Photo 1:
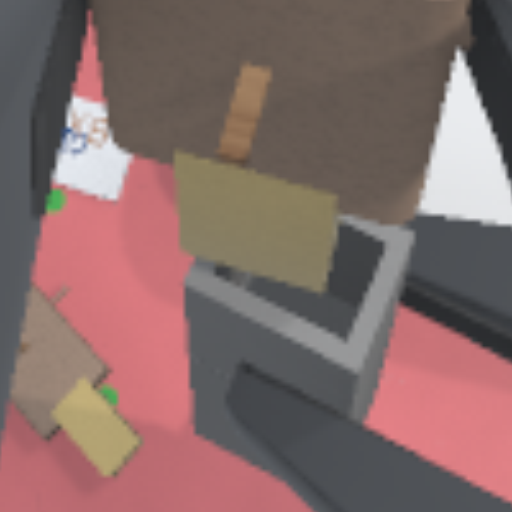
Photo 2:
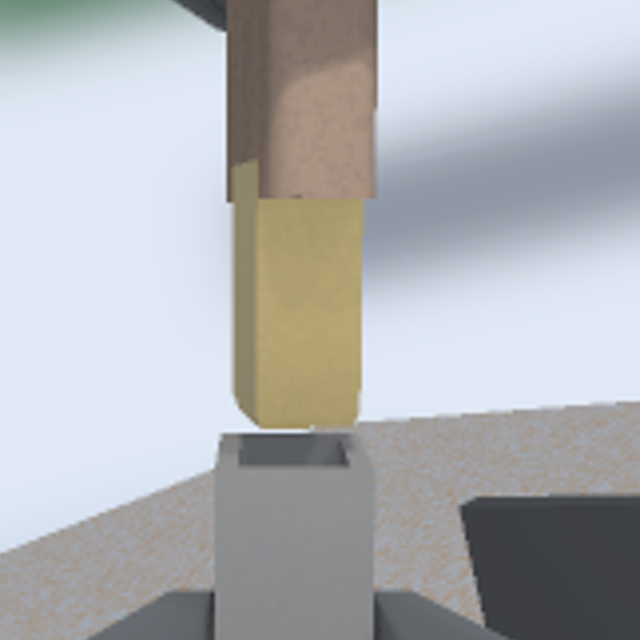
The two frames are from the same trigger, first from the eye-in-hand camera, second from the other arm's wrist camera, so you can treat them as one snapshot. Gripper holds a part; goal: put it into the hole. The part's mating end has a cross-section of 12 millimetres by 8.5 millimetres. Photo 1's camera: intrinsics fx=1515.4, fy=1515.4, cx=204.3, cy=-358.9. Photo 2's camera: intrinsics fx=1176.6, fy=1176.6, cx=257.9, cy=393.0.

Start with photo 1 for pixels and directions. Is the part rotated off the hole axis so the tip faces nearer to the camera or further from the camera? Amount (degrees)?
0 deg
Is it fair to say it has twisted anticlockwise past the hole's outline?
Yes
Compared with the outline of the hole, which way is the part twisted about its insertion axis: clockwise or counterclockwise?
It's twisted counterclockwise.
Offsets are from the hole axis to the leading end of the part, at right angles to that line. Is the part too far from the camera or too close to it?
Too far from the camera, by 1 mm.
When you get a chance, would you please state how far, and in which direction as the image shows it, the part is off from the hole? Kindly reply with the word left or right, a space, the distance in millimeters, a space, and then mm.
left 3 mm
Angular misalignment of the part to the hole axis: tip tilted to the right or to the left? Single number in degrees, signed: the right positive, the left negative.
0
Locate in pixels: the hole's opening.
(300, 258)
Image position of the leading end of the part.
(264, 227)
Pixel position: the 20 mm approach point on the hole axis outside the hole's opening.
(309, 161)
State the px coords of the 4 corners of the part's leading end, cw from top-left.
(215, 167), (337, 201), (316, 291), (190, 254)
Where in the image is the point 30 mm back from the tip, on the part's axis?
(271, 65)
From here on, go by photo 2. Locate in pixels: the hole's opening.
(291, 451)
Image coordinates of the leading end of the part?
(293, 417)
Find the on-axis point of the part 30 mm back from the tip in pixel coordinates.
(295, 56)
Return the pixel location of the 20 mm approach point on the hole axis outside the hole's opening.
(293, 207)
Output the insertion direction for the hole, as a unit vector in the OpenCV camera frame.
[0.00, 0.99, 0.15]
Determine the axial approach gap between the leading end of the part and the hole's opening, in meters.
0.002 m
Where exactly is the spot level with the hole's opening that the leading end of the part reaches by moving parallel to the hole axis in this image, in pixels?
(293, 443)
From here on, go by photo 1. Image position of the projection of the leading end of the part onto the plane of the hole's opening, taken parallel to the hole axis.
(264, 237)
